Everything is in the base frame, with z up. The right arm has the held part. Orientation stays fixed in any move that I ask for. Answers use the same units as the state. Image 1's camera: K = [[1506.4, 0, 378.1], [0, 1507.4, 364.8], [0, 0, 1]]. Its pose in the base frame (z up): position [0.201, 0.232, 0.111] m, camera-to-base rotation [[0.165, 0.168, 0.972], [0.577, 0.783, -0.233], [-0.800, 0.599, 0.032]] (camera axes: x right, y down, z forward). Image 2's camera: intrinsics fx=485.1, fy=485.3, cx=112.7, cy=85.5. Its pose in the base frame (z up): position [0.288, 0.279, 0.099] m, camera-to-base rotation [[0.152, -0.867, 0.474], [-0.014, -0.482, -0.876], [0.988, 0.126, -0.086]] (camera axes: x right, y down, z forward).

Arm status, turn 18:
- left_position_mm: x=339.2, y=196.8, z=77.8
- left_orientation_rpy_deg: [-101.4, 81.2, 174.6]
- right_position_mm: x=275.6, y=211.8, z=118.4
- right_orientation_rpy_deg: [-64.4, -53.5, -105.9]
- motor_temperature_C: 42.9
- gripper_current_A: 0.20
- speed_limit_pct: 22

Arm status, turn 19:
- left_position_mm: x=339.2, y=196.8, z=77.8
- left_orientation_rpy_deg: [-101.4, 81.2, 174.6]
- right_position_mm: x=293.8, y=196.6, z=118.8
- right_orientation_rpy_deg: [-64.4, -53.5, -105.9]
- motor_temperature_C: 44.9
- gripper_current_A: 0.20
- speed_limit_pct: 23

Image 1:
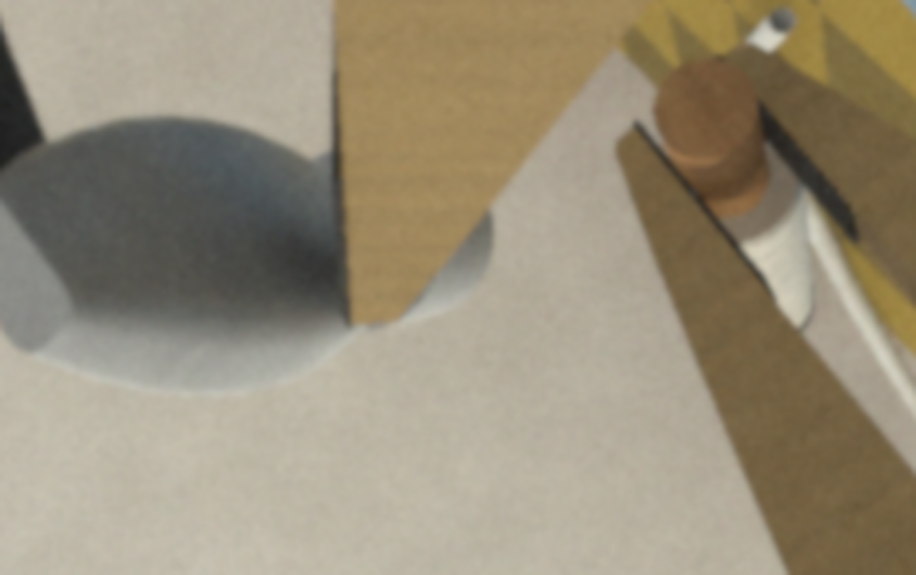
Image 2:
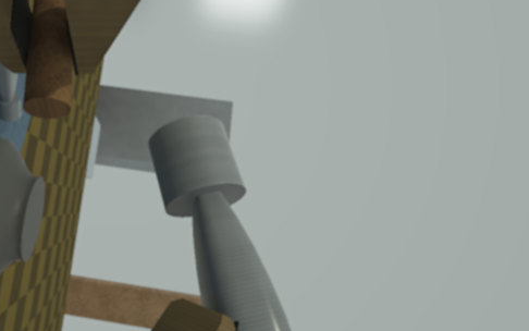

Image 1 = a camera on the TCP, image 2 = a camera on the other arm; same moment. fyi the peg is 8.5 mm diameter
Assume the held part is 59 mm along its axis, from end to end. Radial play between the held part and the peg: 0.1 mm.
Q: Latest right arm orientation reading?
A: [-64.4, -53.5, -105.9]
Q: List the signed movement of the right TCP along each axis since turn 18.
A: x=18.2, y=-15.2, z=0.4
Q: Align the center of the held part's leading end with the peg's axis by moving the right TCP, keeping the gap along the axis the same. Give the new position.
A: x=290.0, y=203.5, z=93.9
